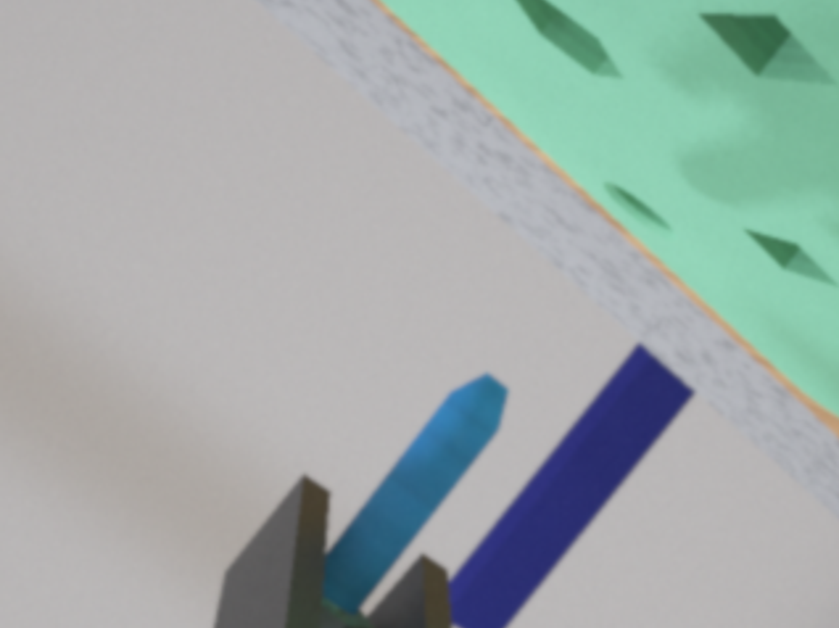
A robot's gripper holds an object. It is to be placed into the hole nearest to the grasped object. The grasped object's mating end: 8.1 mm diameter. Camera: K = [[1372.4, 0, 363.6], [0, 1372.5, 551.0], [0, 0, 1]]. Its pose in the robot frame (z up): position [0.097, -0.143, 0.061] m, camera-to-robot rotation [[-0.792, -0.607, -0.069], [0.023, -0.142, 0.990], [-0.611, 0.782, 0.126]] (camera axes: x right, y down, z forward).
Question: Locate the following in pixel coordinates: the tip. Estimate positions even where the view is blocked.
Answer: [498, 380]
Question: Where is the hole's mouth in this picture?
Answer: [639, 211]
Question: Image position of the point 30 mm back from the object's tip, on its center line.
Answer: [356, 563]
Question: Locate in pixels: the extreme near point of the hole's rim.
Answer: [644, 205]
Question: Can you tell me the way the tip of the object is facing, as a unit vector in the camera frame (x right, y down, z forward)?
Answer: [0.61, -0.79, -0.11]
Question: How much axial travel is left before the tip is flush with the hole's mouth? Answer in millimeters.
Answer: 29 mm
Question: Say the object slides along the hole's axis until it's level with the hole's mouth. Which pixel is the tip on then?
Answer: [638, 200]
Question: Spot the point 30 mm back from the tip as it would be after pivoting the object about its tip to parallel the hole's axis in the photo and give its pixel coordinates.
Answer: [356, 562]
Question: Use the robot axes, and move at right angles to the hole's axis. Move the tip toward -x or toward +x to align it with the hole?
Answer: -x
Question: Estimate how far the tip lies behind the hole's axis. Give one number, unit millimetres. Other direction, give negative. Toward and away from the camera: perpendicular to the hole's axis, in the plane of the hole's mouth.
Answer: -5
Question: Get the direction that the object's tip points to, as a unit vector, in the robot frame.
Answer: [0.00, 0.01, -1.00]
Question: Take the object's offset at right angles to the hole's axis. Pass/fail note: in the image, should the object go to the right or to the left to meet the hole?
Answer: To the right
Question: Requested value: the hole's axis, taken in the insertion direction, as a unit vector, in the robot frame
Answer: [0.00, 0.00, -1.00]
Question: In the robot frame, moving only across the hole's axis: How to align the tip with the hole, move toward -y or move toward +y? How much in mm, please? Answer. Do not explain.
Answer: +y, 5 mm
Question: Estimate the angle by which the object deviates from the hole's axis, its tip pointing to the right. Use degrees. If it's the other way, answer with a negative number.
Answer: 0
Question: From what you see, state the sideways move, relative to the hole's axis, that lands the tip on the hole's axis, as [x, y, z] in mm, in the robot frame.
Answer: [-1.3, 5.3, 0.0]
